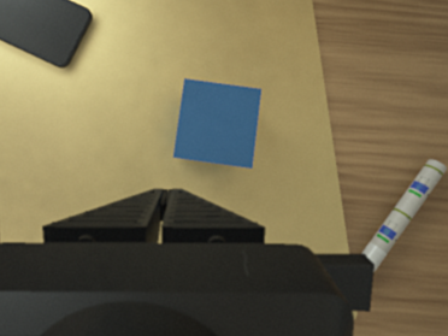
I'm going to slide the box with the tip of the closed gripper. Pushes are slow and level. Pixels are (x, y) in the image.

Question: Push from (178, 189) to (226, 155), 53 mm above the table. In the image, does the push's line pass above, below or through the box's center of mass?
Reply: Below it

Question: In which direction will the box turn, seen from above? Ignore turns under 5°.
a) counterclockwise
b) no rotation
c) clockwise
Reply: a
